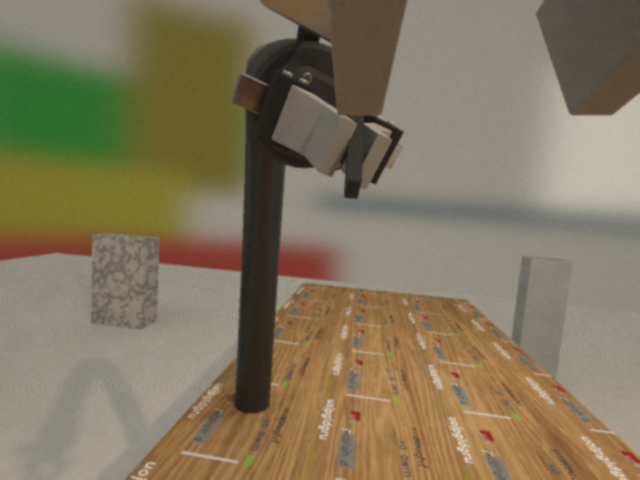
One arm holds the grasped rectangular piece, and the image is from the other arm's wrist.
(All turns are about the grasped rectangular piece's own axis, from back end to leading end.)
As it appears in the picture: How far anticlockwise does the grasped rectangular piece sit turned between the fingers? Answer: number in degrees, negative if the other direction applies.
27

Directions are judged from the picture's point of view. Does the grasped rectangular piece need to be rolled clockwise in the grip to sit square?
Yes

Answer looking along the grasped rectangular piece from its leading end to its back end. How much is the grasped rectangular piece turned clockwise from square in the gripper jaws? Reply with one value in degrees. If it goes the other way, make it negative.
-27

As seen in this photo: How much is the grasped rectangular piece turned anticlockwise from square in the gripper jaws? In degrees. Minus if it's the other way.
27
